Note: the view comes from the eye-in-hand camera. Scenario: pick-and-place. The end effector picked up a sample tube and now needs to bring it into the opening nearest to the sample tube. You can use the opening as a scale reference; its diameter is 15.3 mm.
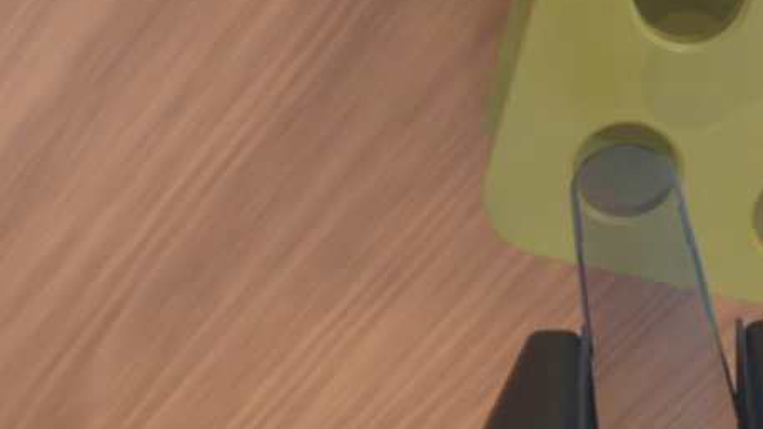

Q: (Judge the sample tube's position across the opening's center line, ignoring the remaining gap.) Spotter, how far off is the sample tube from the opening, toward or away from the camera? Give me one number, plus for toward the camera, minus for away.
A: +7.1 mm
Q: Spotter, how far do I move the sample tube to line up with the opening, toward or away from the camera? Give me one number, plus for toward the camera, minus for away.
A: -7.1 mm
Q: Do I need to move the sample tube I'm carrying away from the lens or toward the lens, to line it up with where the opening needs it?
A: I need to move it away from the lens.
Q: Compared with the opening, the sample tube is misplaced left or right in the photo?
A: Left
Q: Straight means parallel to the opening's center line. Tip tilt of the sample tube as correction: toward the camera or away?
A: As correction, the tip should be tilted 2° away from the camera.
